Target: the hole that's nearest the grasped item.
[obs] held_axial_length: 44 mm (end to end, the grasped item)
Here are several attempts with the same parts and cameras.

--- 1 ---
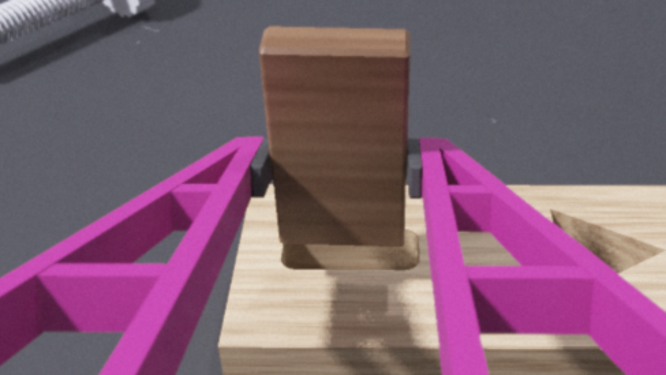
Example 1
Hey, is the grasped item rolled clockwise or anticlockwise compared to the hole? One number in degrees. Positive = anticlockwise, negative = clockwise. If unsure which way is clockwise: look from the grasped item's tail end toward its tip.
-1
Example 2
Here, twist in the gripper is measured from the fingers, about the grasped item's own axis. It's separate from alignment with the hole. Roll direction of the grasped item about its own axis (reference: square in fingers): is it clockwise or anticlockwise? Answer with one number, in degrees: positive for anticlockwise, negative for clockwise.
-2
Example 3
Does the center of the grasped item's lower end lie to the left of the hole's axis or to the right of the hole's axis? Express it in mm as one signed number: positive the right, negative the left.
-1.4
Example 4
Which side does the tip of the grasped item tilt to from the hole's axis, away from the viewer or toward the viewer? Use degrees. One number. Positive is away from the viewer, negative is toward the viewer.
+3
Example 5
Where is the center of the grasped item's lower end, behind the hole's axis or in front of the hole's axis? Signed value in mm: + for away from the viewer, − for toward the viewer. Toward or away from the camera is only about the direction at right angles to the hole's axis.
-7.2
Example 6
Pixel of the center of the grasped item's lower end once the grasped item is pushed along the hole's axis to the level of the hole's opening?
(344, 274)

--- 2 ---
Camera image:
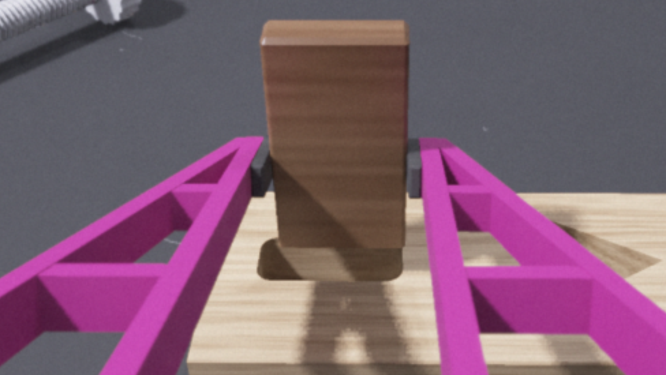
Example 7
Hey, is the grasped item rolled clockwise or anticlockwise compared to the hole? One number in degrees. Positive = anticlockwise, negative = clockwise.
0
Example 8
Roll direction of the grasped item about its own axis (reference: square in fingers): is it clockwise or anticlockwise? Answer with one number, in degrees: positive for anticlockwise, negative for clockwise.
0
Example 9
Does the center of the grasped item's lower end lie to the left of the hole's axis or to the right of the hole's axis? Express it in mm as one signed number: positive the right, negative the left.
+2.5
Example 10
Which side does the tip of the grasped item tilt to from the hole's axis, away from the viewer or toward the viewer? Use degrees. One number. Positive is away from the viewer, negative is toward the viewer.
0
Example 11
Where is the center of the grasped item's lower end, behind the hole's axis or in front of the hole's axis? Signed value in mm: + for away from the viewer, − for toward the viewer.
-1.7
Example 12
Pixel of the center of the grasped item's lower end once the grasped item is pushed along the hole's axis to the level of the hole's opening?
(343, 264)

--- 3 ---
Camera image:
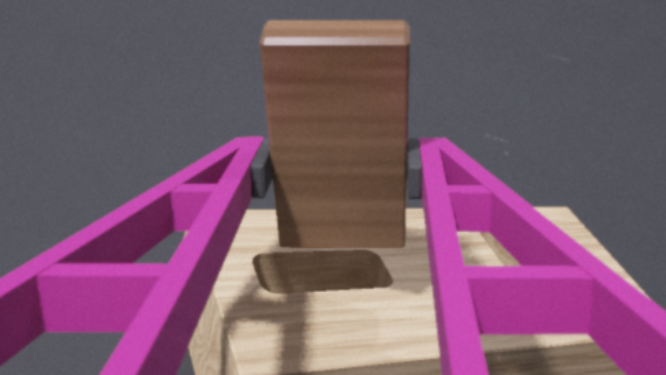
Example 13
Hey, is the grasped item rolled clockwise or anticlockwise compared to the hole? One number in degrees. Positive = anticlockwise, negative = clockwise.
-22
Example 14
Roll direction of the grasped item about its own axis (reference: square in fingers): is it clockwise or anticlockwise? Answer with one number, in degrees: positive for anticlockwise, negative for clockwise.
0
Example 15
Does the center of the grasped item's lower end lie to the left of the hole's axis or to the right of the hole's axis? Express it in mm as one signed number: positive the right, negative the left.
+1.7
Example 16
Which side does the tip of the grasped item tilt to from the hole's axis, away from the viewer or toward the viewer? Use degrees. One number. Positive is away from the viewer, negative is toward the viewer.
+9
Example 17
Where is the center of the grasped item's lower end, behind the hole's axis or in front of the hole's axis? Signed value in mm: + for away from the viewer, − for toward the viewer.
-3.9
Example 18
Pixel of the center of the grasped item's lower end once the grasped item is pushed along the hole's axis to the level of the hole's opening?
(328, 285)
